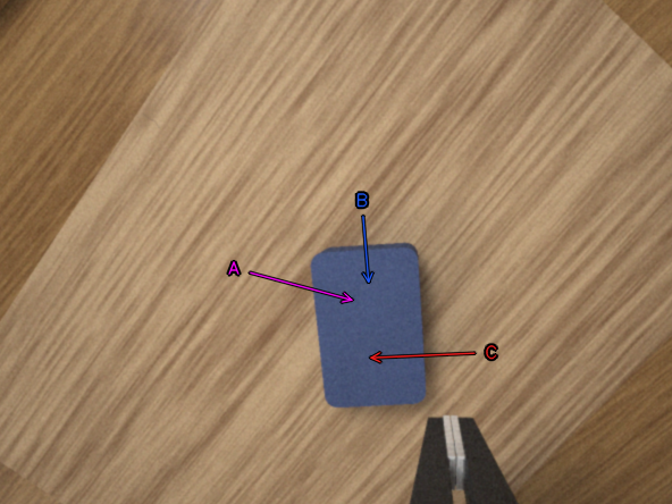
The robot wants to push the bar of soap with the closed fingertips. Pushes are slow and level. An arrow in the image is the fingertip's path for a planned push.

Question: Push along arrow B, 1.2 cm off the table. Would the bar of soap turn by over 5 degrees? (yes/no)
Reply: no
